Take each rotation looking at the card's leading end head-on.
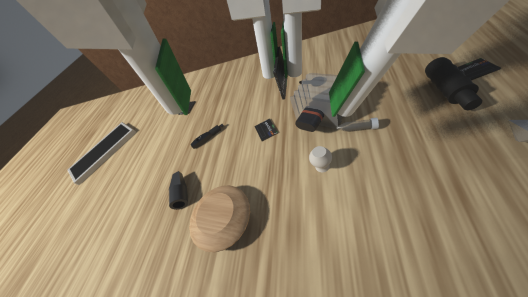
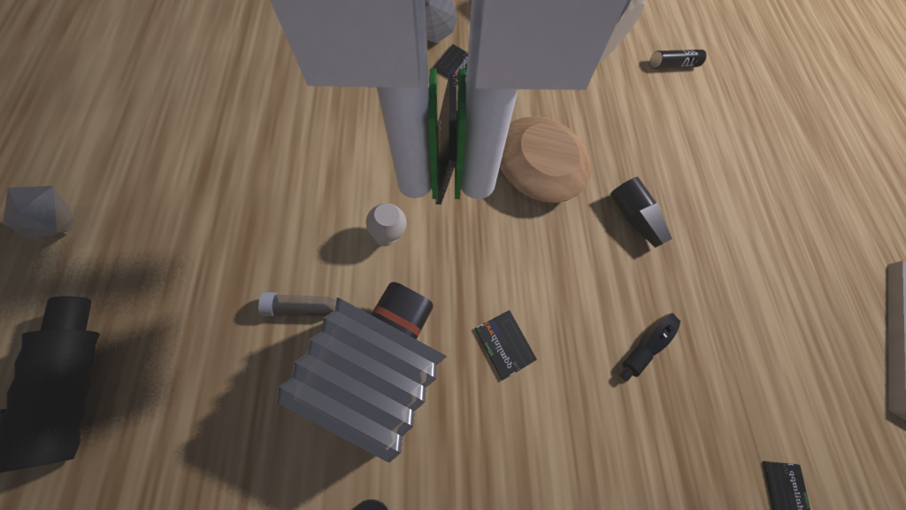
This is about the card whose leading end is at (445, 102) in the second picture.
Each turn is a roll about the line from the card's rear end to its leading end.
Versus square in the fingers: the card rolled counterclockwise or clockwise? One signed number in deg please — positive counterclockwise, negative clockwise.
10.3
